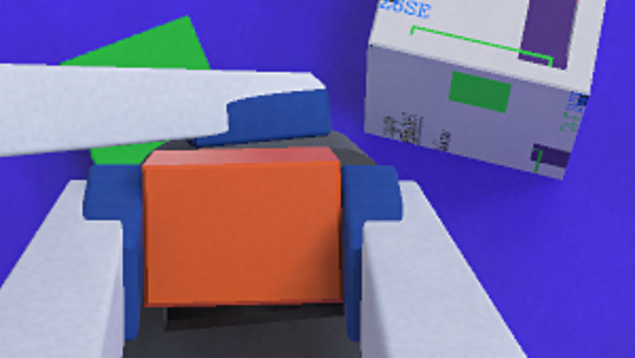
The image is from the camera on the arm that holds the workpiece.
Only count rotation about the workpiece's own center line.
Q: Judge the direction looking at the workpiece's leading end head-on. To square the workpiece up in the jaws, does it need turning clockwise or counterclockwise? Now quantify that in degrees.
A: Counterclockwise, 1.6 degrees
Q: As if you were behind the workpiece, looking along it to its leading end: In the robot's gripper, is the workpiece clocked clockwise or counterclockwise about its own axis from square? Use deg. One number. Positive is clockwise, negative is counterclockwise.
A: -1.6
